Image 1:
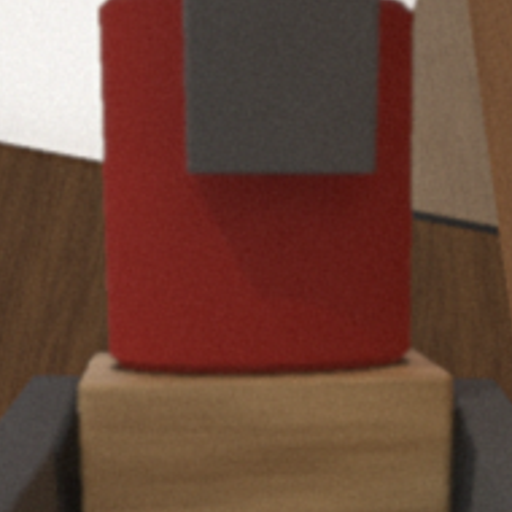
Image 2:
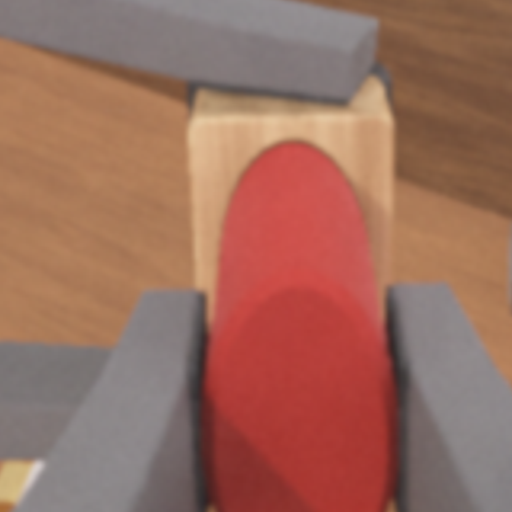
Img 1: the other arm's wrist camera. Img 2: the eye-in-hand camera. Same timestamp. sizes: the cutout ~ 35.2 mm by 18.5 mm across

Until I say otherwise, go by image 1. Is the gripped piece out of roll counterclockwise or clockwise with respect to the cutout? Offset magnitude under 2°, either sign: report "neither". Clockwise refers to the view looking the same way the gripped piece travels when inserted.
neither
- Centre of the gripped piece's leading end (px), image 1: (262, 362)
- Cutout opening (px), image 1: (262, 363)
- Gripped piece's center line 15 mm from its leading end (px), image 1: (260, 232)
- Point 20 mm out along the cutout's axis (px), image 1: (260, 189)
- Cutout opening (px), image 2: (295, 280)
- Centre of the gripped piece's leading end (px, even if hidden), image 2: (295, 280)
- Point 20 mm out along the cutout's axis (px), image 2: (297, 352)
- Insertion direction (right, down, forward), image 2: [-0.05, -0.39, 0.92]
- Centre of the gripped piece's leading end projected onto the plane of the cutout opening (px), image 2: (295, 280)
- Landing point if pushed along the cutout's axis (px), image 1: (262, 363)
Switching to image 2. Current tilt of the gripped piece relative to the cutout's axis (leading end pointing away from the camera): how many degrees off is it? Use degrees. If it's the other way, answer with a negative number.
0
